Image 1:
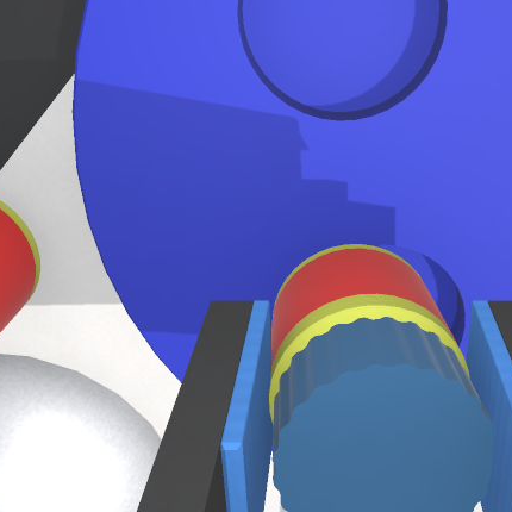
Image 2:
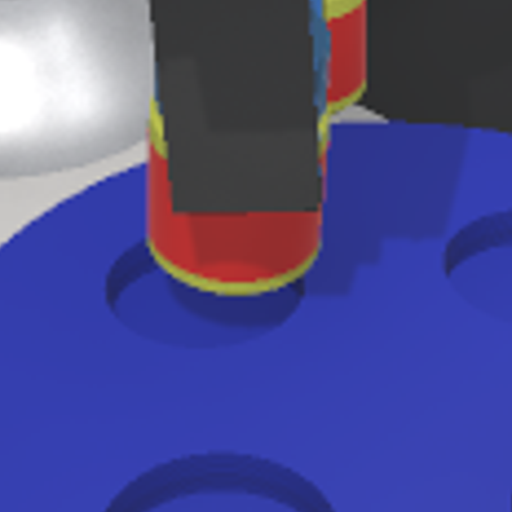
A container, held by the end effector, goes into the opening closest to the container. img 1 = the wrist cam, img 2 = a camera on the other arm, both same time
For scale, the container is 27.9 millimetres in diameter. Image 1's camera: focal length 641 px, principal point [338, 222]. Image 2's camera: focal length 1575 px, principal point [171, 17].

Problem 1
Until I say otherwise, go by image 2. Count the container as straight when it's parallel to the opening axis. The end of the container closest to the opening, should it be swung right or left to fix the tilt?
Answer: It should be swung right.
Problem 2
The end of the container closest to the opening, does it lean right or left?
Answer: It leans left.
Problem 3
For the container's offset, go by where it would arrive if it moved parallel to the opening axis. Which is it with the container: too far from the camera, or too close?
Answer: Too far from the camera, 4.6 mm.
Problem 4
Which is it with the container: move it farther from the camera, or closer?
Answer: Move it closer to the camera, 4.6 mm.
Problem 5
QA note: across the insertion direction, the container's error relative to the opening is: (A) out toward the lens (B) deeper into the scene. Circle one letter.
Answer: B
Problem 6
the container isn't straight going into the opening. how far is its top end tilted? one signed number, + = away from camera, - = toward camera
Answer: -3°
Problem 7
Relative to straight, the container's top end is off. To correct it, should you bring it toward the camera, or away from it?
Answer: away
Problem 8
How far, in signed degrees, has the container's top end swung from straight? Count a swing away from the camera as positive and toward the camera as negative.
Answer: -3°
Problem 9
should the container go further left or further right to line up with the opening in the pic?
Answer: further left
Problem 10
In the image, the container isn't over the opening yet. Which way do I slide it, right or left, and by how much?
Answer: Left, 4.8 mm
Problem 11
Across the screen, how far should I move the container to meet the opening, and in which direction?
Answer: 4.8 mm to the left
